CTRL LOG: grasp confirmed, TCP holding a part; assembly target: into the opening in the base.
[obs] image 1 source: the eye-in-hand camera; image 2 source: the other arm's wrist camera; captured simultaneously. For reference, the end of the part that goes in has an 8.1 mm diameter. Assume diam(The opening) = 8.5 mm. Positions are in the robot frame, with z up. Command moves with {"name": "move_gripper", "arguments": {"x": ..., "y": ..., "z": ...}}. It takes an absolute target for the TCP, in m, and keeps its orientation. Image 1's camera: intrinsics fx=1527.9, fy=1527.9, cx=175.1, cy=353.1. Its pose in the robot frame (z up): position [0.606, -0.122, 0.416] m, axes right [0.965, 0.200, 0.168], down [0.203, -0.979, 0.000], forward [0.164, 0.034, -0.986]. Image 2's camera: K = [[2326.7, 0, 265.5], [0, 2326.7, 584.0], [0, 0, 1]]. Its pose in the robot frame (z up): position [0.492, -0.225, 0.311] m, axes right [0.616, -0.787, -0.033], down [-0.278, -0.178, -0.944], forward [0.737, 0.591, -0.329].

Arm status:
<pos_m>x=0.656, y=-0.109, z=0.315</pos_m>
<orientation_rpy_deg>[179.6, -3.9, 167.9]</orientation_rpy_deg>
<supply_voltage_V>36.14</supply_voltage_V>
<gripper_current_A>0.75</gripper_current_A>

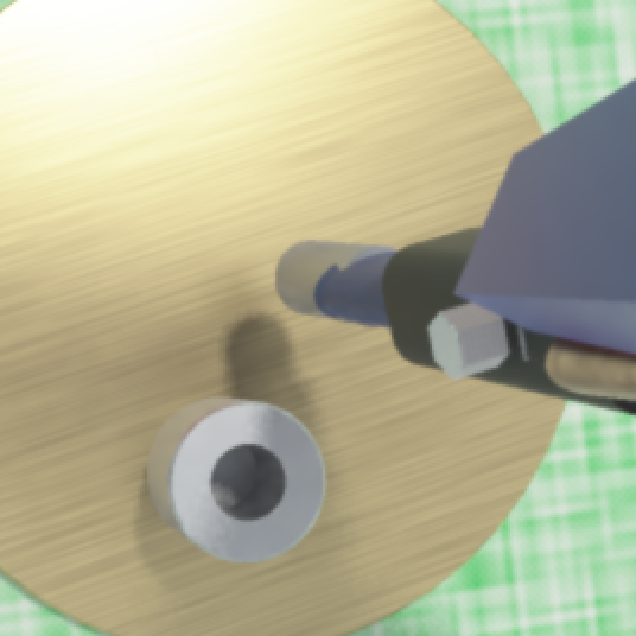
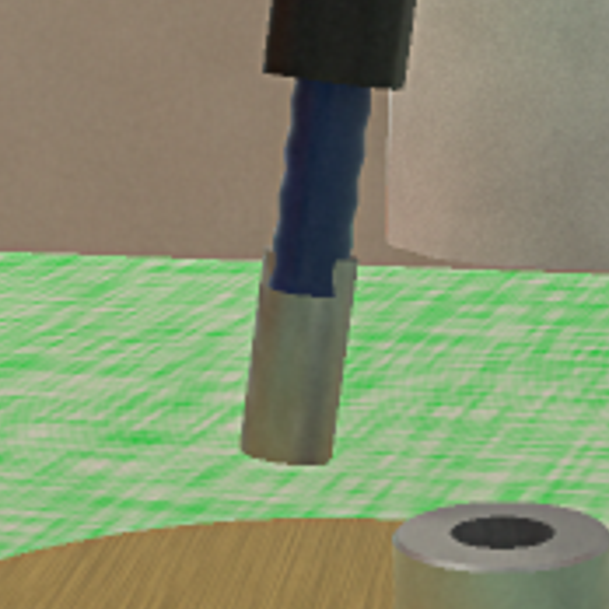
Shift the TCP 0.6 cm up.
{"name": "move_gripper", "arguments": {"x": 0.656, "y": -0.109, "z": 0.321}}

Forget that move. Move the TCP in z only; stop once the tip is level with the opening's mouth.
{"name": "move_gripper", "arguments": {"x": 0.656, "y": -0.109, "z": 0.312}}

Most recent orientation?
[179.6, -3.9, 167.9]
